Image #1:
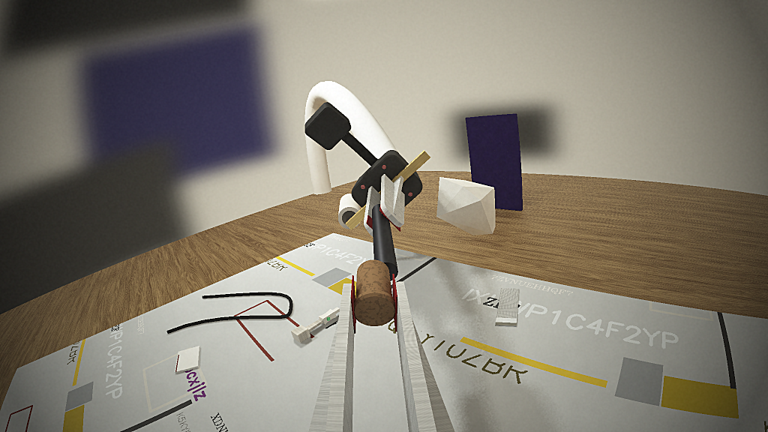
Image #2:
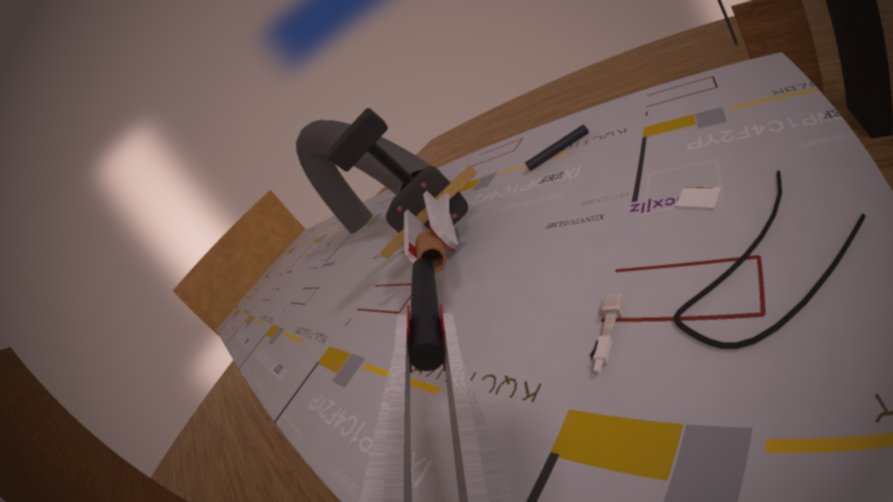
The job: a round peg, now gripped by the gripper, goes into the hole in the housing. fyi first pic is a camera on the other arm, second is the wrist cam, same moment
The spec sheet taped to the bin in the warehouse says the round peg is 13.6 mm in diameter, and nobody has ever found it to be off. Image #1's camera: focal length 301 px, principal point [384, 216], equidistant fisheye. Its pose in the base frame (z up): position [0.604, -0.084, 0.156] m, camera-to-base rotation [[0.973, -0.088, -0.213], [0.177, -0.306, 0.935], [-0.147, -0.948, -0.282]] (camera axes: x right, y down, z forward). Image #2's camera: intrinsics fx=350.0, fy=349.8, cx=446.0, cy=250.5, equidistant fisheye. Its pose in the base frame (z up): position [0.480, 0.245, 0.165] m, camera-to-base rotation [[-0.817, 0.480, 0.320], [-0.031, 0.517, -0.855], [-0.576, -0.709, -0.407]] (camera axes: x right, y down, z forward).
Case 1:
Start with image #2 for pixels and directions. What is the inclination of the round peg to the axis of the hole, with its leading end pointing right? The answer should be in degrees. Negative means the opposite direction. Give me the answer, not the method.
0

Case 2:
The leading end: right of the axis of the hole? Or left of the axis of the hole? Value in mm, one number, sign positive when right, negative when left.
-6

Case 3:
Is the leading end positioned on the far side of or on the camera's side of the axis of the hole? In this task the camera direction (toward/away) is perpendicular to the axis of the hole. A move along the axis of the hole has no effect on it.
far side

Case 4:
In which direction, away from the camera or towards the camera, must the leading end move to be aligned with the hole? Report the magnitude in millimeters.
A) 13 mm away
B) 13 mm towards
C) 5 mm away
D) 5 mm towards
D

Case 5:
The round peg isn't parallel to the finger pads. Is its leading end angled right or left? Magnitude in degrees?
0°
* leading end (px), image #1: [386, 272]
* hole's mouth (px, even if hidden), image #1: [373, 273]
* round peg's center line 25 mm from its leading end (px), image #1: [384, 251]
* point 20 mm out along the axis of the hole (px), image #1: [372, 255]
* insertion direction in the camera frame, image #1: [0.05, 0.39, -0.92]
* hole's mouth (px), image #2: [431, 260]
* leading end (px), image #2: [423, 268]
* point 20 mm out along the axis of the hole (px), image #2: [433, 272]
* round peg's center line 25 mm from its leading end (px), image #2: [423, 284]
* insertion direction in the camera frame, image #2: [-0.08, -0.32, 0.95]
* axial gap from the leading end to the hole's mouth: 0 mm
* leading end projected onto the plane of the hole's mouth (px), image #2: [423, 268]
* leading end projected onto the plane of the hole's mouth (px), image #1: [386, 272]
